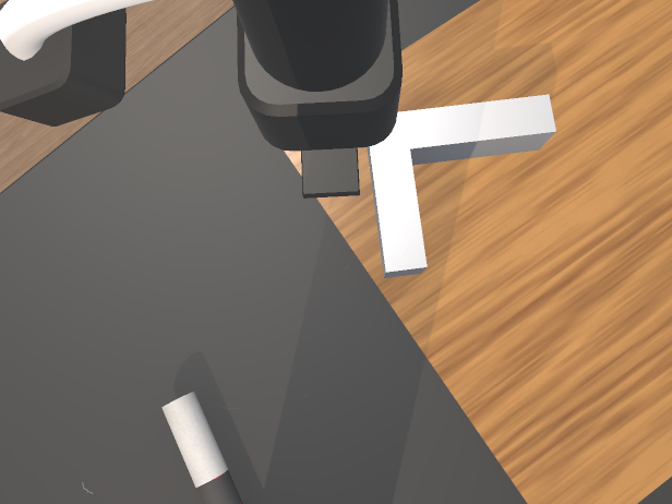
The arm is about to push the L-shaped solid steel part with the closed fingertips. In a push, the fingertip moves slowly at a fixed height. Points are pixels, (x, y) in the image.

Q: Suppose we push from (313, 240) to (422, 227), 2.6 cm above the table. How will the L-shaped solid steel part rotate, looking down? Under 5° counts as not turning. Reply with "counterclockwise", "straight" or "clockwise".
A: counterclockwise
